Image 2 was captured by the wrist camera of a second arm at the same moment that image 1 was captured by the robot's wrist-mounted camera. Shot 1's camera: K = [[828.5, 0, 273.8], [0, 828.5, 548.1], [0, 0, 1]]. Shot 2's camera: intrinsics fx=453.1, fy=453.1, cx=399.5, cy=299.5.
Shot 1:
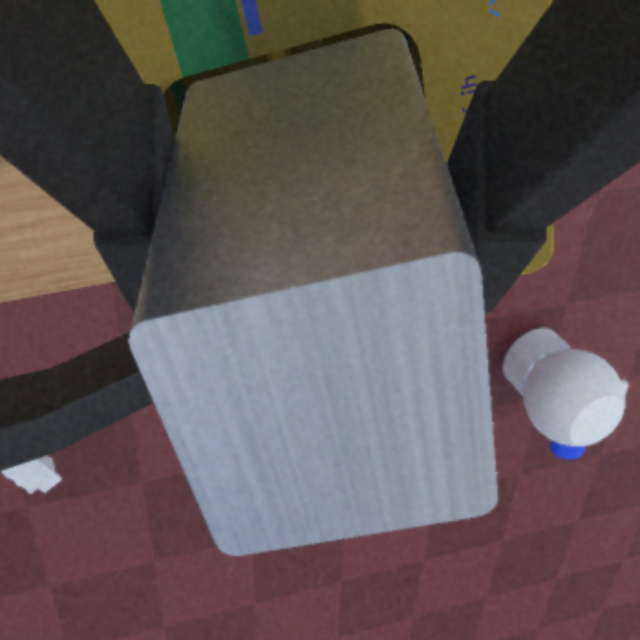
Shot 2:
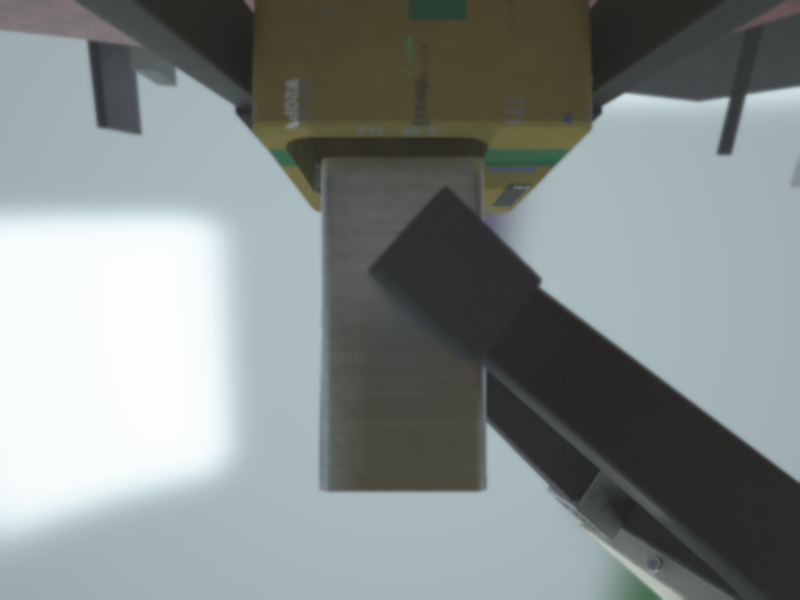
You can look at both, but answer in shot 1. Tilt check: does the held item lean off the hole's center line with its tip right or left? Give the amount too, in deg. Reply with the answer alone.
0 deg

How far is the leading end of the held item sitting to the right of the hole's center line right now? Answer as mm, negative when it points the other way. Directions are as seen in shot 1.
1

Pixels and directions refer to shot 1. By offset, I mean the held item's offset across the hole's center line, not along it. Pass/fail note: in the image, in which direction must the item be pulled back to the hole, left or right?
Left

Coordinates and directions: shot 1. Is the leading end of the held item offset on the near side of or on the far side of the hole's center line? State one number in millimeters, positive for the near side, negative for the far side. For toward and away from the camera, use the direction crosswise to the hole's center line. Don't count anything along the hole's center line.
3

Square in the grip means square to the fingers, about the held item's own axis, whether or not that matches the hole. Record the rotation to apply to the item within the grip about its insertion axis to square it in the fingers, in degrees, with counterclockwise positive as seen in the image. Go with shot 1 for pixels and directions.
-13°

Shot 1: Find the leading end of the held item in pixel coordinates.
(313, 169)

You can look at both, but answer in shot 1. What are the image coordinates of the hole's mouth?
(306, 186)

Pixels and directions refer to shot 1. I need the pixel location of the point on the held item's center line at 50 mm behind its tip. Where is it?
(324, 360)

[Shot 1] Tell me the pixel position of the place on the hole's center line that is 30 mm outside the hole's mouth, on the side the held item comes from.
(311, 285)

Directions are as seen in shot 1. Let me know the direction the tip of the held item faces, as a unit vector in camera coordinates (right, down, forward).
[0.01, -0.73, 0.69]

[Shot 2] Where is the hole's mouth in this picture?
(388, 172)

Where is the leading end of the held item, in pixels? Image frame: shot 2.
(402, 182)

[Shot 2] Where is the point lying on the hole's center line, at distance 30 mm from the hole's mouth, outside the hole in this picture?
(388, 309)

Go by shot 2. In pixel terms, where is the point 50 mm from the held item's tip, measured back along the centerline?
(402, 409)

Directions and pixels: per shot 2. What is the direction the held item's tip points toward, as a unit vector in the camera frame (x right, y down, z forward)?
[0.00, -1.00, 0.05]

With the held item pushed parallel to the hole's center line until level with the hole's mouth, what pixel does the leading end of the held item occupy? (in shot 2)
(402, 175)

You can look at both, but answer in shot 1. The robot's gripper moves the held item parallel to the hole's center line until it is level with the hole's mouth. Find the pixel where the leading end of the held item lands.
(313, 164)
